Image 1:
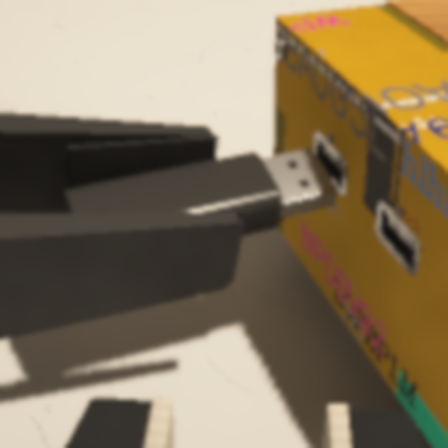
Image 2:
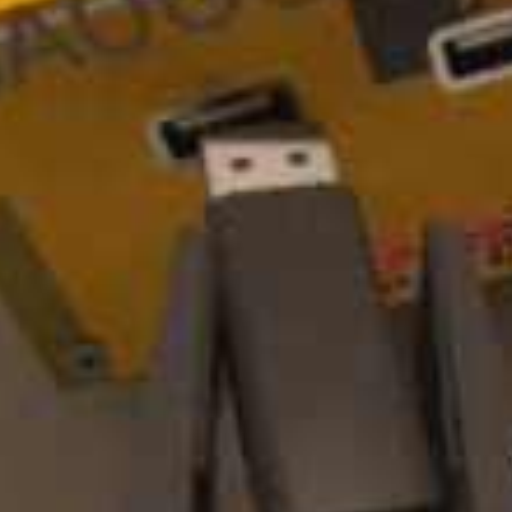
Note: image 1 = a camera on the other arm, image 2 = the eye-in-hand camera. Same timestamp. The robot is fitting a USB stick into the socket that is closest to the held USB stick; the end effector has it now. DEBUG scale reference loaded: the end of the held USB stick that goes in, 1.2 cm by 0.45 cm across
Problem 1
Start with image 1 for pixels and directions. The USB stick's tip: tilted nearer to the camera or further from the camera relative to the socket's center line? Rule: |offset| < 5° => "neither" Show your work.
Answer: If it were straight, the USB stick would be seen about 68° from end-on
It's seen about 65° from end-on
Its back end leans 68 - 65 = 3° nearer to the camera, so its tip points further from the camera
So: neither

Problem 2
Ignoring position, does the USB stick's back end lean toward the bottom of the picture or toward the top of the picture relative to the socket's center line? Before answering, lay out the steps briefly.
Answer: Tip at [323, 176]
30 mm back along its center line: [175, 209]
If it were straight, that would be at [171, 202]
The difference has a component of 7.0 px toward the bottom of the picture
At about 5.49 px/mm, that's 7.0 / 5.49 = 1.3 mm
Its back end leans asin(1.3 / 30) = 2° that way, so its tip points toward the top of the picture
So: down

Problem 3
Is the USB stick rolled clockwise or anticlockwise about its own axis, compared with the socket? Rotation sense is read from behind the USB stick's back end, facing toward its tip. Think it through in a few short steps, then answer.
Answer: Across its tip, its midline runs from [309, 155] to [337, 198]
Matched to the socket, that would run from [308, 162] to [338, 190]
So it's rolled about 17° clockwise
So: clockwise

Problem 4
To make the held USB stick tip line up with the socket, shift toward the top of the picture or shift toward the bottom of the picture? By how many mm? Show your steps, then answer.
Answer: Tip at [323, 176], socket at [329, 162]
Gap along the axis ≈ 2.7 mm
Pushed straight in, it lands at [336, 174]
Its miss has a component of 12.2 px toward the bottom of the picture
Scale that way ≈ 5.13 px/mm
Offset = 12.2 / 5.13 = 2.4 mm
So: 2.4 mm up
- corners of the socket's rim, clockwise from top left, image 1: [317, 136], [344, 165], [342, 190], [316, 159]
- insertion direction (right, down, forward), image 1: [0.95, -0.15, 0.29]
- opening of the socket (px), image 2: [226, 124]
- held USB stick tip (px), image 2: [260, 141]
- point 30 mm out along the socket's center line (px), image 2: [247, 353]
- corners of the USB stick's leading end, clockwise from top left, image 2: [198, 129], [322, 116], [321, 152], [200, 165]
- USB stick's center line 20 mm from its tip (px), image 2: [294, 285]
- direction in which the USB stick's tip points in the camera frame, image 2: [-0.16, -0.71, 0.68]
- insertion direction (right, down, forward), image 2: [-0.08, -0.74, 0.67]
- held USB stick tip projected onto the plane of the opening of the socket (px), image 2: [258, 123]

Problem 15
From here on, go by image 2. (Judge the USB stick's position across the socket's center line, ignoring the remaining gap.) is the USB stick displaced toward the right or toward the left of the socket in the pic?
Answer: toward the right
